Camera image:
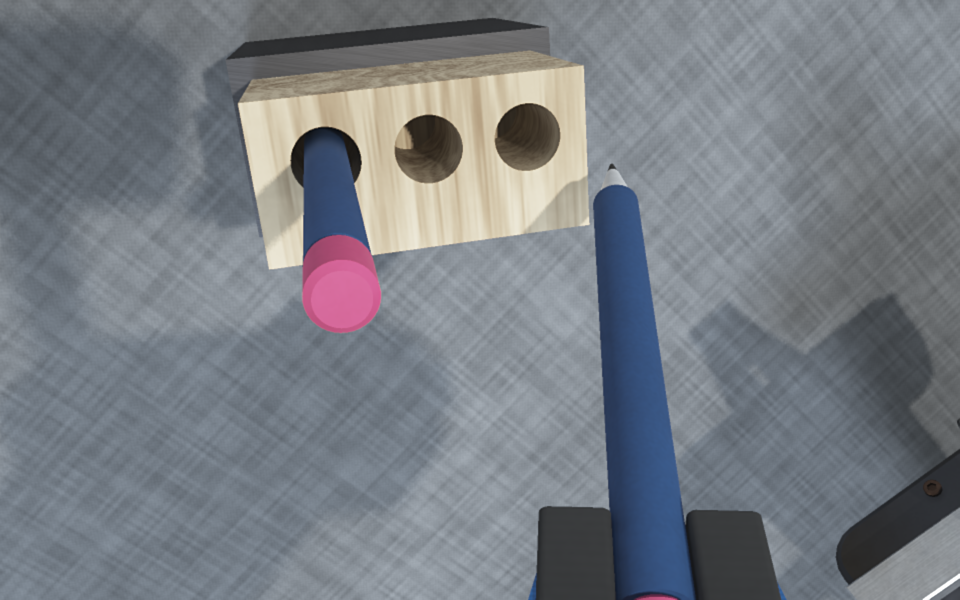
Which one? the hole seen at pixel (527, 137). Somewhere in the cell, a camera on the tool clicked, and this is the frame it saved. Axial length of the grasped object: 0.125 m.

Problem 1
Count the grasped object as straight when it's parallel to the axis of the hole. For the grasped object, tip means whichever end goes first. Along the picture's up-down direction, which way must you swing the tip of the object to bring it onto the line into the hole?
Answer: Downward

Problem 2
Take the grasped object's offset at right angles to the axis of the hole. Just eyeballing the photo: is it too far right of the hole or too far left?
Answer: It's too far right.

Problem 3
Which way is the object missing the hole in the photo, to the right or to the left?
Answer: It's missing it to the right.

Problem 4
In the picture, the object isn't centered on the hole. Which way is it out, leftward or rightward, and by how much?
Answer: Rightward, 19 mm

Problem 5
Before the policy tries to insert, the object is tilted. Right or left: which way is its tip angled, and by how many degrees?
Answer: Right, 16 degrees

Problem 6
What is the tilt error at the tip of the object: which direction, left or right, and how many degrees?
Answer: Right, 16°

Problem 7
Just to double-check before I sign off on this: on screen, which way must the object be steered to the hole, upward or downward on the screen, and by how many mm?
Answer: Upward, 7 mm

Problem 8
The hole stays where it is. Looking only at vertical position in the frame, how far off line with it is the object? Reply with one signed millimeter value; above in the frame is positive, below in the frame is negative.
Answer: -7 mm
